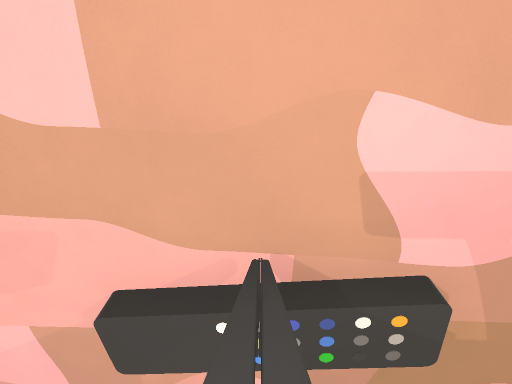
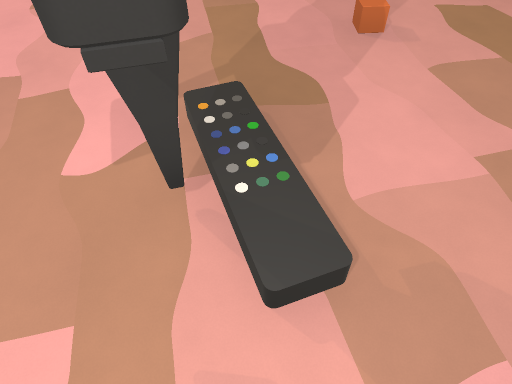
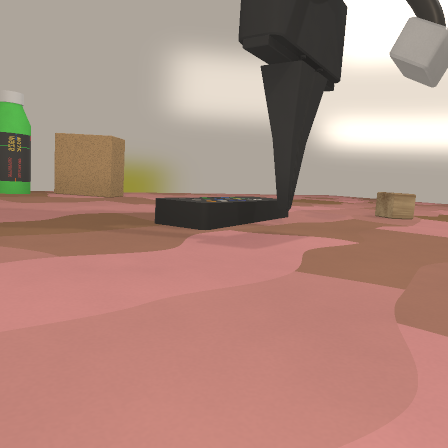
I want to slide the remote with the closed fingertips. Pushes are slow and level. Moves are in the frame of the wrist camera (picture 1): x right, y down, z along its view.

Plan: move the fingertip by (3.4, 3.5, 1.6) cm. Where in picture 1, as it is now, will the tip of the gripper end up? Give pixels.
(329, 329)

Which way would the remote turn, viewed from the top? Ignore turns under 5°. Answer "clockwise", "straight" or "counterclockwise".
clockwise

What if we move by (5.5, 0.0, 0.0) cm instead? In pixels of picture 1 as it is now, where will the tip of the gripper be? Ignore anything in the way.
(387, 265)

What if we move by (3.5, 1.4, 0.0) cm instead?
(340, 297)
